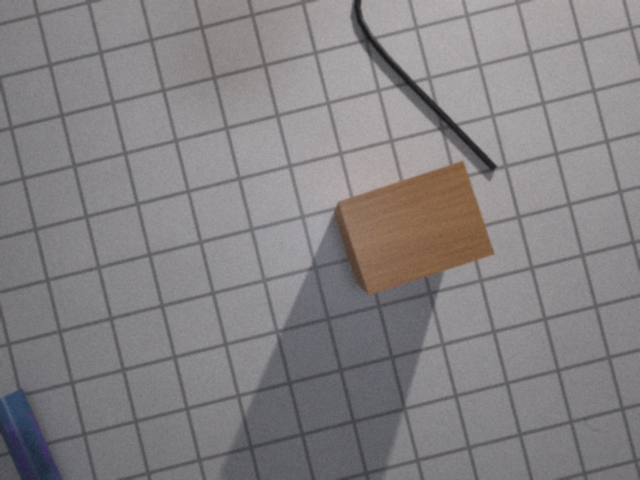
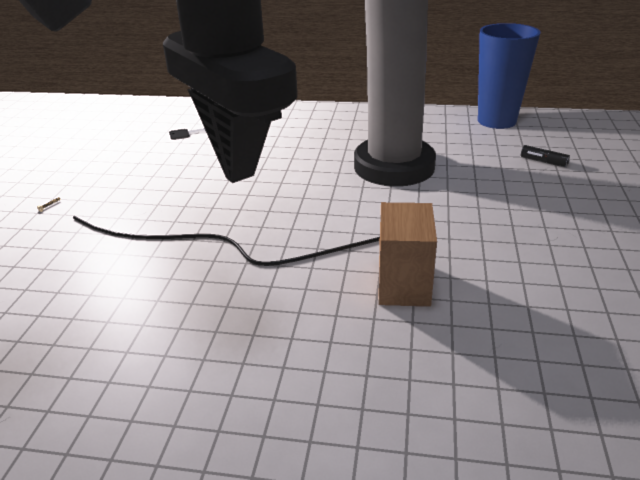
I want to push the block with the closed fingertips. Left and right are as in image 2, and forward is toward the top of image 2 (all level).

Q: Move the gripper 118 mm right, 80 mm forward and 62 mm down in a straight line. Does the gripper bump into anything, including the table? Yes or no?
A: No
